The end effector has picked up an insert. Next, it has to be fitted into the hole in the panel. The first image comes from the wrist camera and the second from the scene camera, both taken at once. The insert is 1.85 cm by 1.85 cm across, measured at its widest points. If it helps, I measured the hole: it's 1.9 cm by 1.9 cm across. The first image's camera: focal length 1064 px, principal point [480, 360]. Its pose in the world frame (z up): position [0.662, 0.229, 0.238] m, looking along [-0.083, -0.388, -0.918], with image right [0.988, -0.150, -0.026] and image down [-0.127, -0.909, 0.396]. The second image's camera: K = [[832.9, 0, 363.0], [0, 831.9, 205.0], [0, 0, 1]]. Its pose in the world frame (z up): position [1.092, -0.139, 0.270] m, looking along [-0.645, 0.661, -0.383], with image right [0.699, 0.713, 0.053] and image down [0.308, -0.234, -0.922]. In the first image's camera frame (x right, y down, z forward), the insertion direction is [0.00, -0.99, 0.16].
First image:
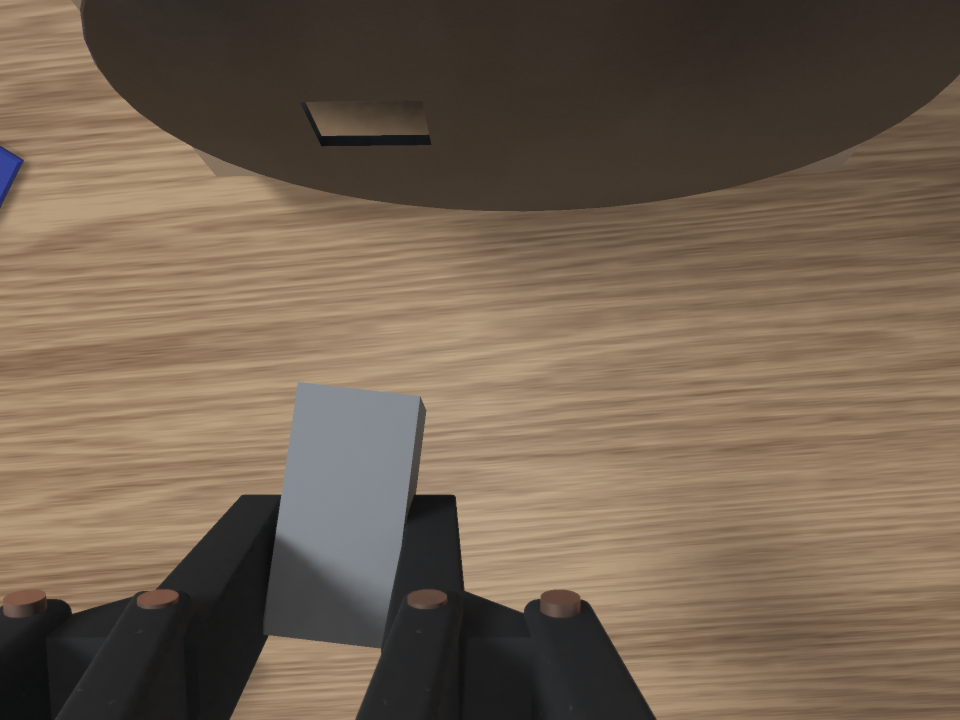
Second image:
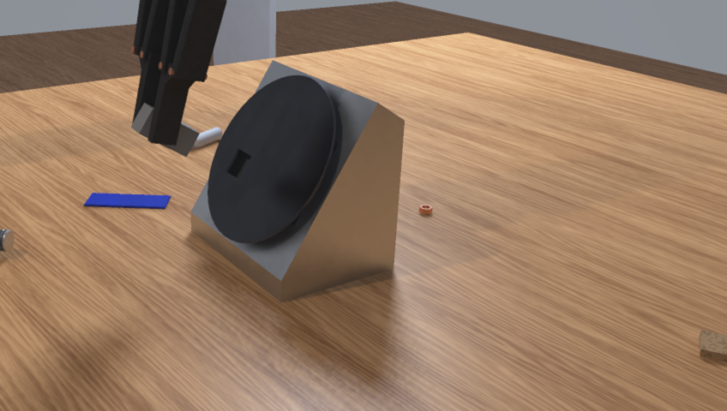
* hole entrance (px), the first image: [368, 124]
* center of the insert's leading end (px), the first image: [365, 396]
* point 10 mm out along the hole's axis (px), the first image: [367, 183]
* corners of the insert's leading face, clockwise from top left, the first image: [297, 381], [420, 396], [426, 410], [316, 397]
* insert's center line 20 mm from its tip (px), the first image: [348, 524]
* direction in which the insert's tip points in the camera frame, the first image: [0.11, -0.98, 0.16]
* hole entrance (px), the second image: [238, 163]
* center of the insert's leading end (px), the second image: [188, 141]
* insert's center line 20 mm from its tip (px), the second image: [163, 129]
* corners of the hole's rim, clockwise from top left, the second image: [238, 148], [251, 156], [238, 179], [226, 171]
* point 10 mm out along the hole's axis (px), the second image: [228, 158]
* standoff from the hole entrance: 44.5 mm
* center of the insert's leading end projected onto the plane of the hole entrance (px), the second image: [237, 166]
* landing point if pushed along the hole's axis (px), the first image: [370, 128]

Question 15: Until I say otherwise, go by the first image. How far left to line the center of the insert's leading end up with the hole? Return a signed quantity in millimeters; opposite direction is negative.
0.2

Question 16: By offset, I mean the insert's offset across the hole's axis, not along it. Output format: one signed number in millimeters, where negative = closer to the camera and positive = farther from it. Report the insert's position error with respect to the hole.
1.7

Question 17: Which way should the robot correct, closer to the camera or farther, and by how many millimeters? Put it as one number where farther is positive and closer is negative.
-1.7 mm

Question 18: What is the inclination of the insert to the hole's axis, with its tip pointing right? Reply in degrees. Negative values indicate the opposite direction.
7

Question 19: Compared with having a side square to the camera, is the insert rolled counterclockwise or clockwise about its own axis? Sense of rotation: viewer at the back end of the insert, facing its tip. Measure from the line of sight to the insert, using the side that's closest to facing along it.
counterclockwise

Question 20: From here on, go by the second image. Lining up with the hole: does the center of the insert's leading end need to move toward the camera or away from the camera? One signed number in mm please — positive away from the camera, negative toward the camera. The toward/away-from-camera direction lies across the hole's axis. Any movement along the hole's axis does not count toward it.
-0.1
